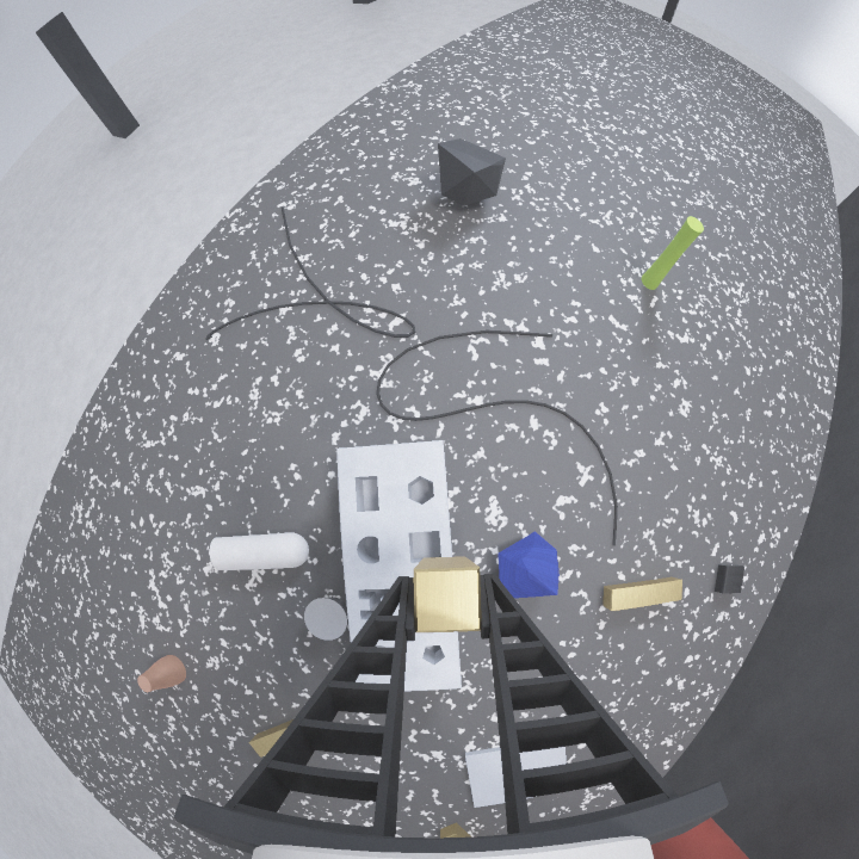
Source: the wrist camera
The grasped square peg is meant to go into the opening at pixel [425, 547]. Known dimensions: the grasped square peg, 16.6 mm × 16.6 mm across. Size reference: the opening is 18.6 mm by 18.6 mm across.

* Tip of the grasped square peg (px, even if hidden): (444, 577)
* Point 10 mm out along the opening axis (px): (424, 548)
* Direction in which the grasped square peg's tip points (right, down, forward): [0.03, 0.27, 0.96]
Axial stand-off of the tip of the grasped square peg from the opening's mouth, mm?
Unclear when looking along the axis: probably 68 to 94 mm. A side view would help.
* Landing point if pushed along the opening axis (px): (444, 555)
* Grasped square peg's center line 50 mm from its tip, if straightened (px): (444, 605)
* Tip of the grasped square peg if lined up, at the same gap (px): (415, 564)
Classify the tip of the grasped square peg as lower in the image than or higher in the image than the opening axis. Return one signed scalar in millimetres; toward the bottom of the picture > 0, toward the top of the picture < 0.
5.2
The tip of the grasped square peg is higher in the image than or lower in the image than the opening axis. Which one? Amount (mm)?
Lower, 5.2 mm
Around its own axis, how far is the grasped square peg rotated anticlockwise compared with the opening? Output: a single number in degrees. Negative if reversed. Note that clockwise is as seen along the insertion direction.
-3
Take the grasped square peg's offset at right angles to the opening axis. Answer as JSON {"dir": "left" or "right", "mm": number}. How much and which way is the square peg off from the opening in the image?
{"dir": "right", "mm": 11.8}
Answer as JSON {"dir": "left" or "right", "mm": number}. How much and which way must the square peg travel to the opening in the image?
{"dir": "left", "mm": 11.8}
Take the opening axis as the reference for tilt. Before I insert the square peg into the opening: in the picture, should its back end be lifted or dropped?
Dropped
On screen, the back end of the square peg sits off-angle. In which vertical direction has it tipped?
Up
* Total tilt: 4°
